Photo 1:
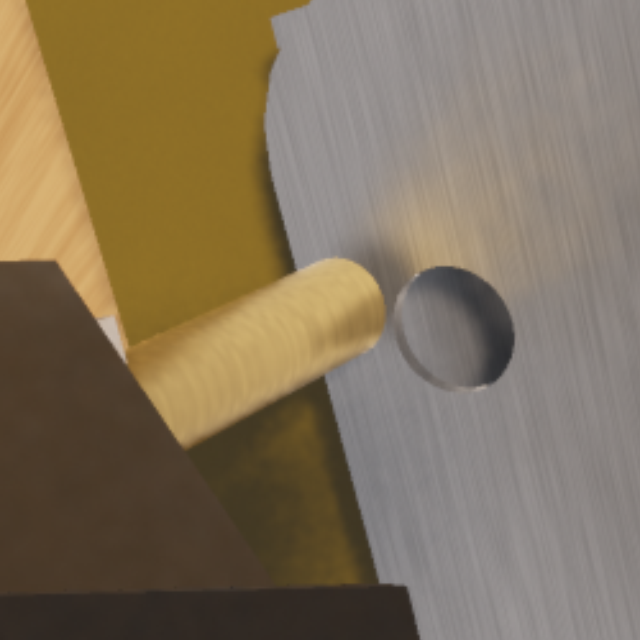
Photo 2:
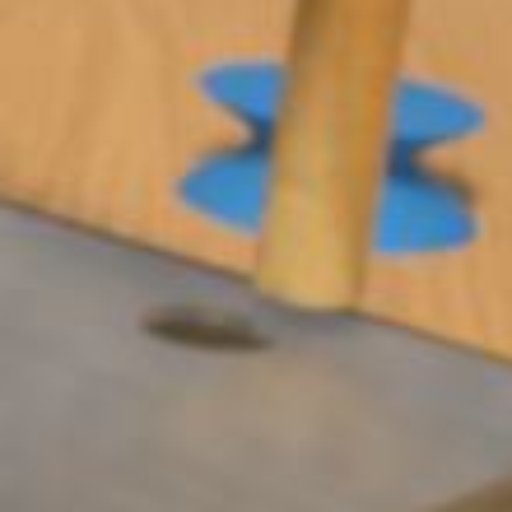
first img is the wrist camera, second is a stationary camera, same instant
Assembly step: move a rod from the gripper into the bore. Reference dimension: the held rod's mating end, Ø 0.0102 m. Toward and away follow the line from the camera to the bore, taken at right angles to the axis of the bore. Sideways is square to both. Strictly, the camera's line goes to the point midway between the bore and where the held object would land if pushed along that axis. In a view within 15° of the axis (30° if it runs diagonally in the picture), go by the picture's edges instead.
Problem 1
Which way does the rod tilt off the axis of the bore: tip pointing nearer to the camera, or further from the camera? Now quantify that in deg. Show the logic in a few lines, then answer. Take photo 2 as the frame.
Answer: If it were straight, the rod would be seen about 73° from end-on
It's seen about 71° from end-on
Its rear end leans 73 - 71 = 2° nearer to the camera, so its tip points further from the camera
Final answer: Further, 2°
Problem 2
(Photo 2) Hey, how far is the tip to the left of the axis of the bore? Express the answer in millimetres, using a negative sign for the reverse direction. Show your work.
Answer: Tip at (307, 287), bore at (206, 328)
Gap along the axis ≈ 3.7 mm
Pushed straight in, it lands at (302, 324)
Its miss has a component of 94.5 px to the right
Scale that way ≈ 11.12 px/mm
Offset = 94.5 / 11.12 = 8.5 mm
Final answer: -8.5
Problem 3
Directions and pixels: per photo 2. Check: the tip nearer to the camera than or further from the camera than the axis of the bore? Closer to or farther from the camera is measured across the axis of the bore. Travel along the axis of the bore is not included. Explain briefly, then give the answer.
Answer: Photo 2: tip at (307, 287), bore at (206, 328)
Photo 1: tip at (340, 307), bore at (451, 330)
Let g be the gap along the axis, d the offset away from photo 2's camera, and s the offset to the right in photo 2
s ≈ 8.5 mm
In photo 2 it looks 5.3 mm out along the axis: 0.95 g + 0.31 d = 5.3
In photo 1 it looks 7.7 mm out along the axis: 0.57 g + 0.81 d + 0.1 s = 7.7
Solving: g = 3.7 mm, d = 5.9 mm
Final answer: Further
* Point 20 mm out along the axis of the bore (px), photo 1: (336, 401)
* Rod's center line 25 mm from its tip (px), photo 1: (187, 384)
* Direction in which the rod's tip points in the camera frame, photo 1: [0.69, -0.36, 0.63]
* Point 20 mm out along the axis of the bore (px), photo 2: (233, 126)
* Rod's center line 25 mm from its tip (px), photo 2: (347, 37)
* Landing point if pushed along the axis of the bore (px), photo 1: (360, 296)
